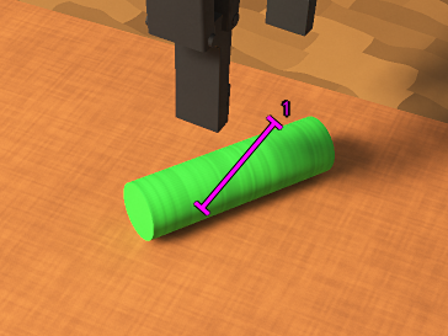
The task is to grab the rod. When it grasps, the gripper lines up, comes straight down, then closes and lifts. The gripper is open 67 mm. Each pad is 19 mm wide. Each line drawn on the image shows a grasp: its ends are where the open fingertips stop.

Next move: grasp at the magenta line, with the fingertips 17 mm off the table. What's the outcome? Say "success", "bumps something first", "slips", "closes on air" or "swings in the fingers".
bumps something first
